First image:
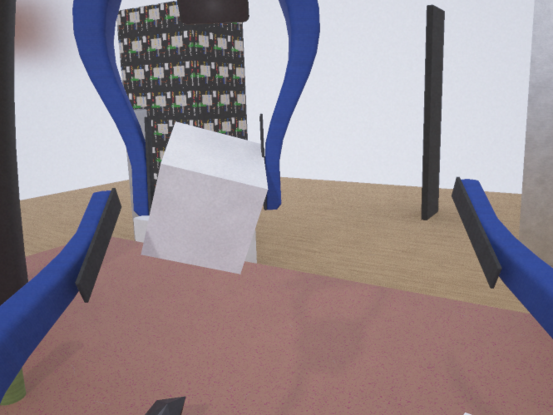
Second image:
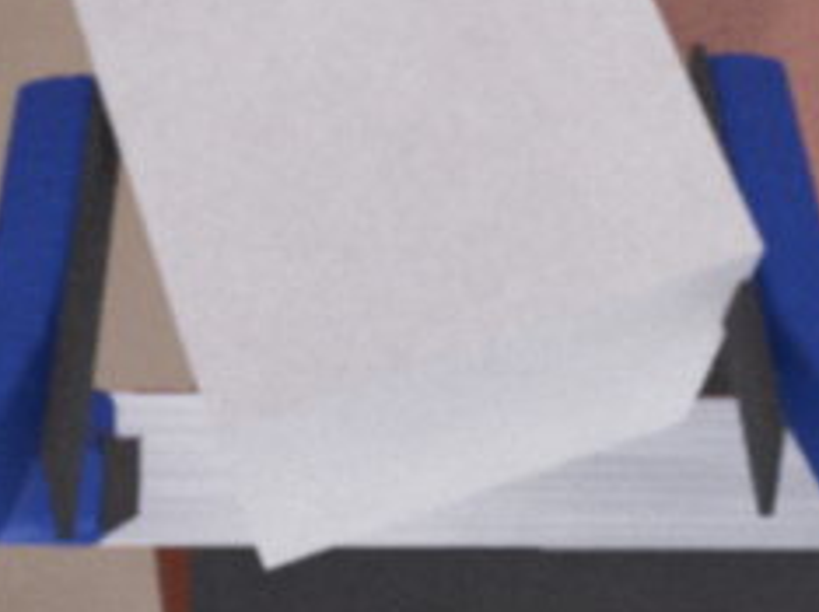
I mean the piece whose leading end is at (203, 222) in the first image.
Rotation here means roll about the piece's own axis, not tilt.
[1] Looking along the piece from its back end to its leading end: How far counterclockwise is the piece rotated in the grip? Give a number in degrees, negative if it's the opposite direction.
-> 17.6
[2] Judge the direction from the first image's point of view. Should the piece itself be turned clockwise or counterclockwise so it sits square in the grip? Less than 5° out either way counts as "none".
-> Counterclockwise
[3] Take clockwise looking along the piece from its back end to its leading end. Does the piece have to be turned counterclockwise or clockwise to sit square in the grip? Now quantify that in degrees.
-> 17.6° clockwise
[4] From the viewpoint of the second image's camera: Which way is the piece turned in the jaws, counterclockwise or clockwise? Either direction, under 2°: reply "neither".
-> Counterclockwise
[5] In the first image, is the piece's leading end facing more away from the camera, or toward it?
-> Toward
